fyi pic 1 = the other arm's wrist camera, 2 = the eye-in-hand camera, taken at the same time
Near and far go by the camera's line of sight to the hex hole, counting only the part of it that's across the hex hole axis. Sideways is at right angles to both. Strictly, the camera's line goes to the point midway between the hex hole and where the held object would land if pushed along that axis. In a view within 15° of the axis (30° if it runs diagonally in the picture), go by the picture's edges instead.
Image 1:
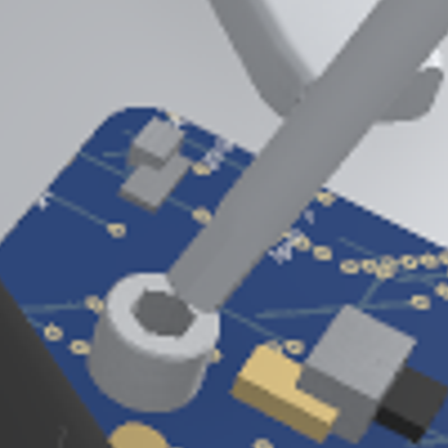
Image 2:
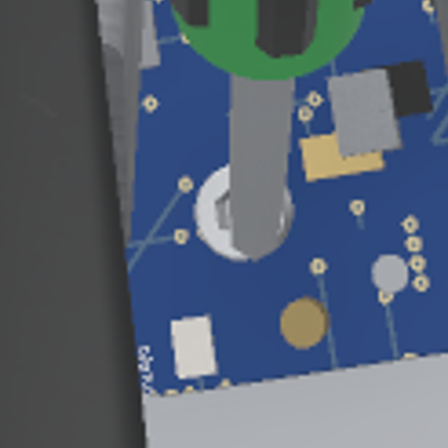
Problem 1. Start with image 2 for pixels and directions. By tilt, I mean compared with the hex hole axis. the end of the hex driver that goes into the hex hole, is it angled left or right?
left
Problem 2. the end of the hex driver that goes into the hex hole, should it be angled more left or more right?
right
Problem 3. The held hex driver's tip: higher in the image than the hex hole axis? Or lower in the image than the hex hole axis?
Lower
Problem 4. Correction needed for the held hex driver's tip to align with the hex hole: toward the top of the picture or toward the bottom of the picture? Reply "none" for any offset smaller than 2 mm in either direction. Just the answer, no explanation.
Up
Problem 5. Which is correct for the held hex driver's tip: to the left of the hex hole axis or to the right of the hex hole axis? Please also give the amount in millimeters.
Right, 3.4 mm
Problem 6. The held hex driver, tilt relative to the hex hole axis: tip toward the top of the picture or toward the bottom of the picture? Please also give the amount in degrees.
Down, 20 deg
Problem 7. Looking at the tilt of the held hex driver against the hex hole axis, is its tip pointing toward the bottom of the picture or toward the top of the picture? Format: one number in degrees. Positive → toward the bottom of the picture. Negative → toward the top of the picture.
20
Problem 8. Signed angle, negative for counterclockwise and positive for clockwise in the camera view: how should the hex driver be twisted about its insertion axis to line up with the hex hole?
-7°
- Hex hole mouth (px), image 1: x=162, y=313
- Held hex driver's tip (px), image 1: x=192, y=293
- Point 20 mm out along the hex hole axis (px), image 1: x=207, y=183
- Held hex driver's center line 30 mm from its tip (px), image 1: x=366, y=75
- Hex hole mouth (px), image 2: x=239, y=212
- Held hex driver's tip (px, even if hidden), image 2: x=254, y=235
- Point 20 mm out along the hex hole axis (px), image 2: x=212, y=213
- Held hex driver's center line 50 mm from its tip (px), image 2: x=263, y=69
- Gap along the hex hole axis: 8.3 mm
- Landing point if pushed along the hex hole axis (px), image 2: x=264, y=233
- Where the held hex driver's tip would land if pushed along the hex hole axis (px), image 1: x=173, y=345
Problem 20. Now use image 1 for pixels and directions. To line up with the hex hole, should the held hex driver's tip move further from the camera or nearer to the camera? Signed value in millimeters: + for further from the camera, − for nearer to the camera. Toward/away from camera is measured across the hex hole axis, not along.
3.8
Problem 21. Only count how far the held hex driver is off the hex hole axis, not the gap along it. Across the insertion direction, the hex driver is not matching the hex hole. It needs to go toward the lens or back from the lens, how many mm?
Back from the lens, 3.8 mm.
